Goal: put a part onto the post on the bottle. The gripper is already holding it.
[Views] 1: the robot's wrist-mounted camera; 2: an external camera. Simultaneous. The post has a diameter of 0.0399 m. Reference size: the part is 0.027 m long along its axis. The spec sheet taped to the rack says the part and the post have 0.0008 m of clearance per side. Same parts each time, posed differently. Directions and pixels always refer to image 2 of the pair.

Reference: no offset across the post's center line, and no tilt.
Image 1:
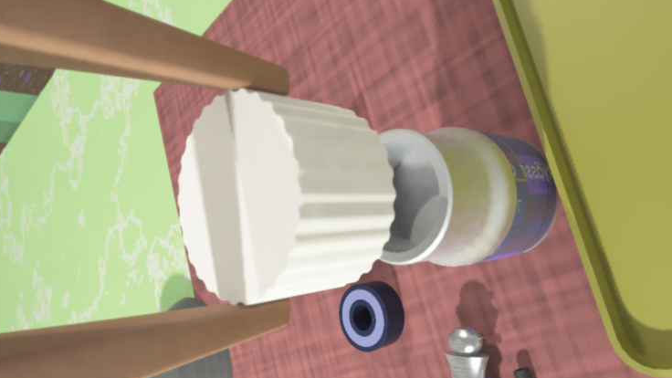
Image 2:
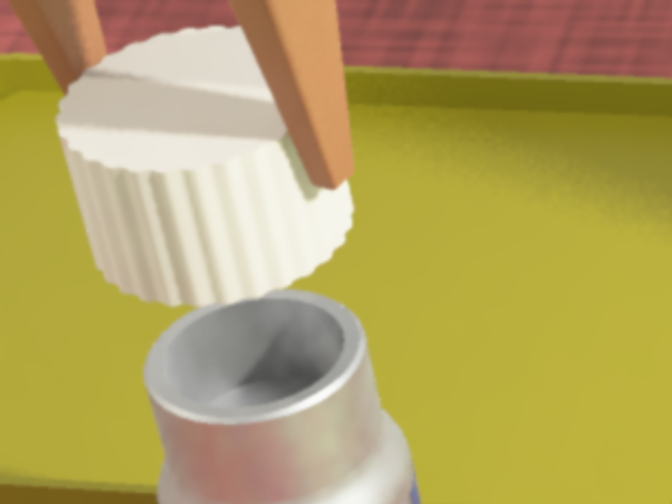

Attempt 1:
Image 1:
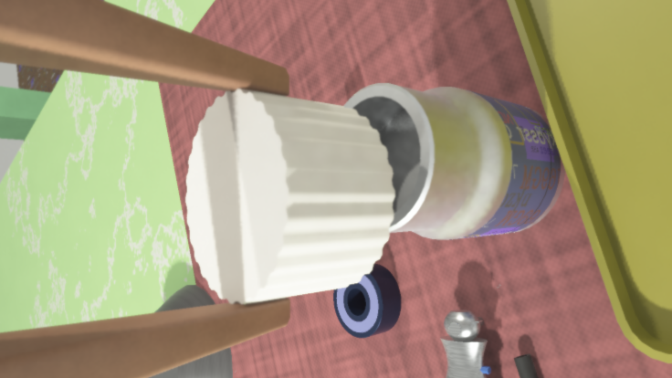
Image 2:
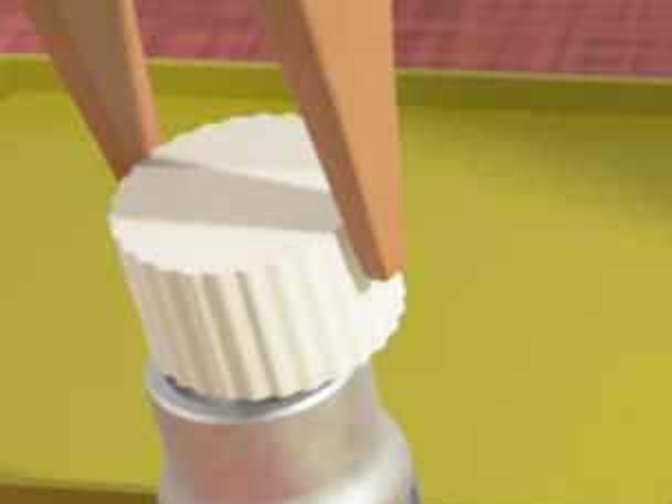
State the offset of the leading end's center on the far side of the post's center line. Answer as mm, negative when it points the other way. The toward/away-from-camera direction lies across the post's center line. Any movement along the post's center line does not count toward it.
-8.9
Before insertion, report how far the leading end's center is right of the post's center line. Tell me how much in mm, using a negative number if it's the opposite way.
5.5
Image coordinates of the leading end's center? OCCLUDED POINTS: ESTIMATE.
(277,316)
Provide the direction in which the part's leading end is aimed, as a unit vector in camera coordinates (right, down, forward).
[0.10, 0.71, 0.70]
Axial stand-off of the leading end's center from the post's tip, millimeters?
12.5 mm

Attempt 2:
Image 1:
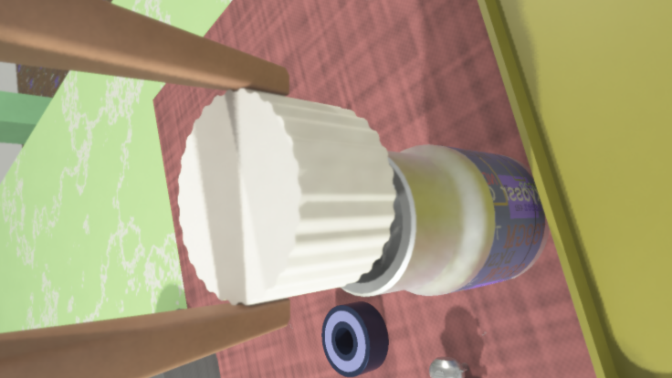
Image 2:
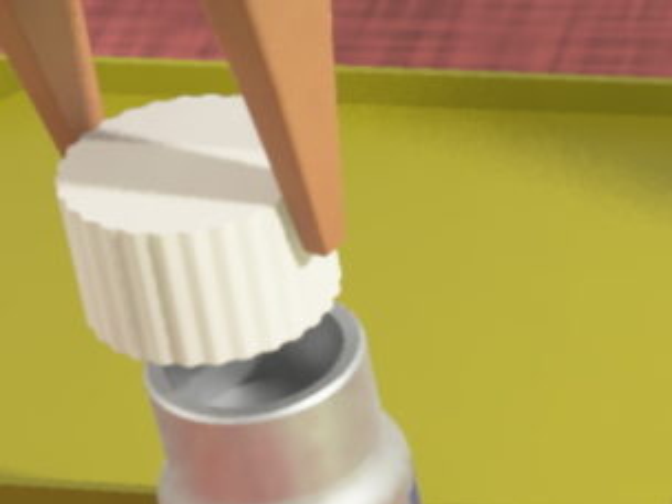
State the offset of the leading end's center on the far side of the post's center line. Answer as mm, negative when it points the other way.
4.9
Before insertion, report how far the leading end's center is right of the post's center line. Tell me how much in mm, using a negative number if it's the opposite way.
-4.3
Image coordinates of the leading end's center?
(213,292)
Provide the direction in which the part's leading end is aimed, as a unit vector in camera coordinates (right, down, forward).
[0.04, 0.76, 0.65]
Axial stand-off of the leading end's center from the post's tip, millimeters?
10.9 mm

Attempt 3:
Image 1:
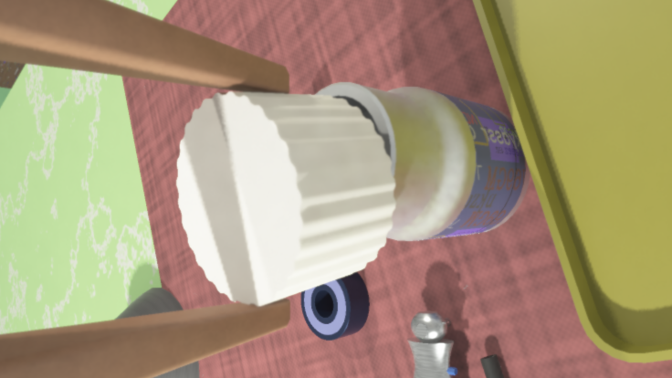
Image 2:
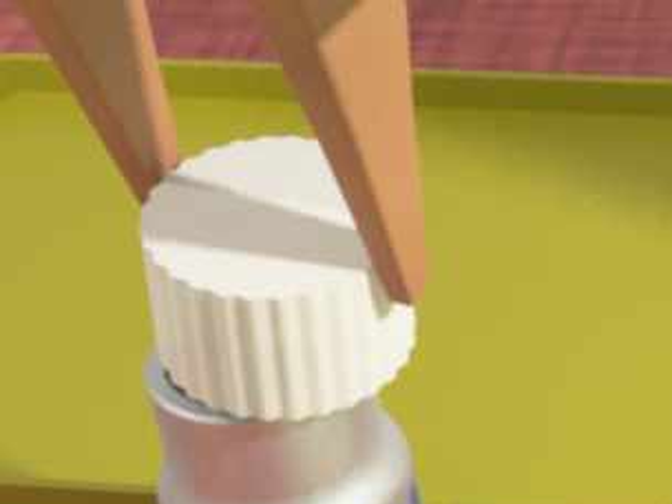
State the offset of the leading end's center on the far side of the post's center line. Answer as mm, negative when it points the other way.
-4.2
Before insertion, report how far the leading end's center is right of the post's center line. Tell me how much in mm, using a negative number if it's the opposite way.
6.4
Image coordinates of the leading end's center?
(287,336)
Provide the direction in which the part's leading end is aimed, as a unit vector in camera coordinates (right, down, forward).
[-0.04, 0.70, 0.72]
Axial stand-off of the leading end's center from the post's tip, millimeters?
4.6 mm

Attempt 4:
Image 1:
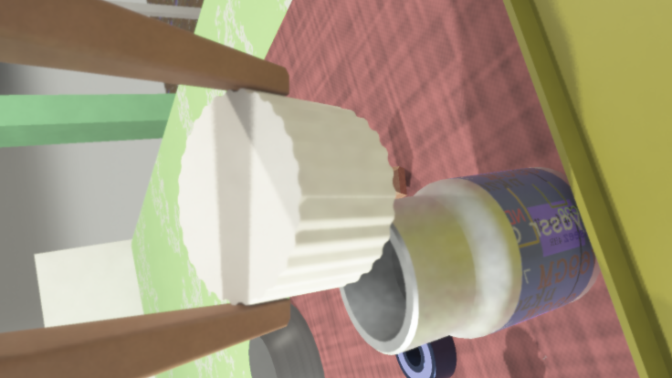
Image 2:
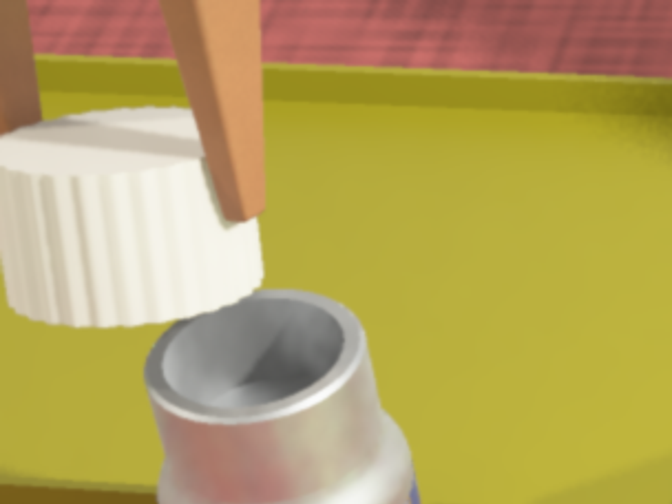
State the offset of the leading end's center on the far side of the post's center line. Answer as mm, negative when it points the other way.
15.3
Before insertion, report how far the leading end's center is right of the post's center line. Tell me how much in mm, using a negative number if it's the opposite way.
-17.2
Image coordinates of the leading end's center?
(136,286)
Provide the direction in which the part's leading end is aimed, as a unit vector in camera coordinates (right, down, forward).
[0.03, 0.91, 0.41]
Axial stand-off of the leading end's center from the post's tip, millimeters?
8.9 mm
